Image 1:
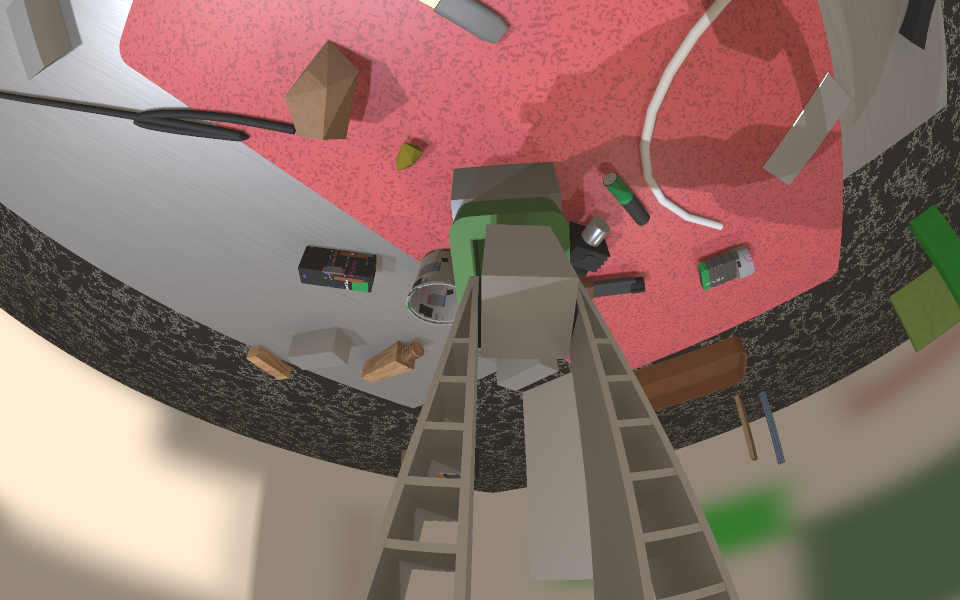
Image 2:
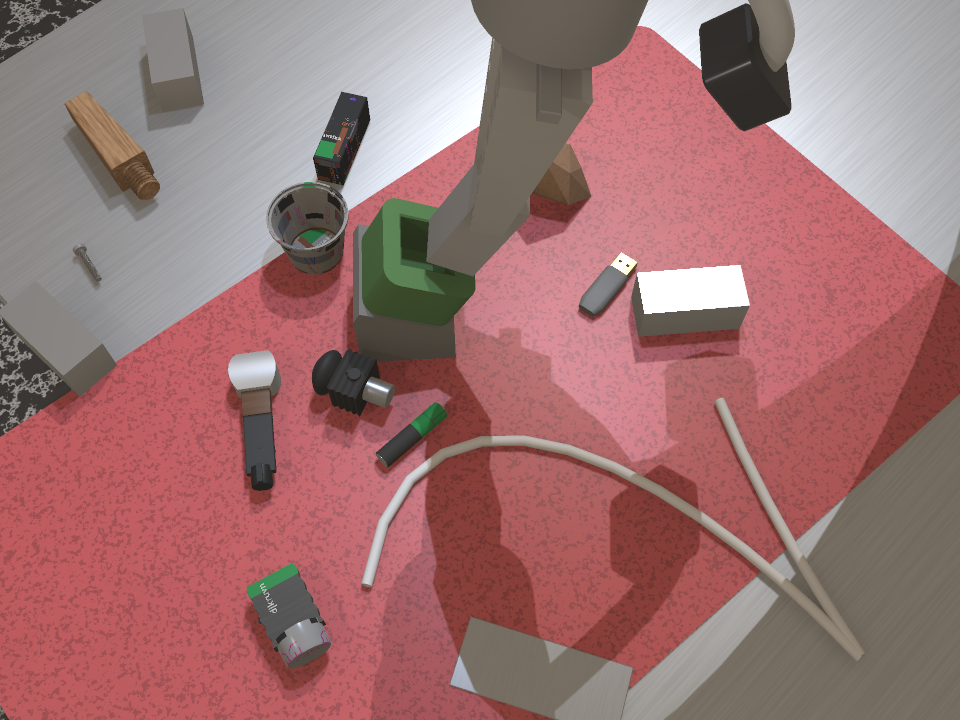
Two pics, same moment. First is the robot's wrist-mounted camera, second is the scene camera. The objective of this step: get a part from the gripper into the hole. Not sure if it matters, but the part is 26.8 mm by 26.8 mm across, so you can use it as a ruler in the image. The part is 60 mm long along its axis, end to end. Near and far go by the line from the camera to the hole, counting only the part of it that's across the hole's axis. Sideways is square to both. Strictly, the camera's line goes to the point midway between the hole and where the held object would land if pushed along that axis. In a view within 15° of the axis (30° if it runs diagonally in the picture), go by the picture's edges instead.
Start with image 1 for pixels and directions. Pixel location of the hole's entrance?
(508, 269)
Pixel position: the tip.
(517, 255)
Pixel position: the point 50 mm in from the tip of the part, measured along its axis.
(525, 305)
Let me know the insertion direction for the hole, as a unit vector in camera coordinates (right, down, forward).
[0.04, -0.45, 0.89]
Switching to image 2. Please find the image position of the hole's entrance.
(428, 244)
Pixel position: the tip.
(451, 247)
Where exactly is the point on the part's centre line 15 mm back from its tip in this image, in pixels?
(464, 233)
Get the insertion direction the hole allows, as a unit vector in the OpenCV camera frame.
[-0.43, 0.43, 0.79]
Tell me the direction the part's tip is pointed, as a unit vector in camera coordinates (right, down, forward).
[-0.46, 0.42, 0.78]
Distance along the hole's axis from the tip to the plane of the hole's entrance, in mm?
7 mm
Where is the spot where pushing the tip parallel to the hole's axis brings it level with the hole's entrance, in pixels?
(445, 255)
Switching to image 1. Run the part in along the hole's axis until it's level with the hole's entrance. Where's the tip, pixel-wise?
(516, 249)
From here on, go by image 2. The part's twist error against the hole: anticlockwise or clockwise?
The twist error is clockwise.
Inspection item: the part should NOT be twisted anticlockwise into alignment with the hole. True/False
False
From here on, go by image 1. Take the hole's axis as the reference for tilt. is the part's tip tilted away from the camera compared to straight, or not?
yes
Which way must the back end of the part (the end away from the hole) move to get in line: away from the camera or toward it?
Away from the camera
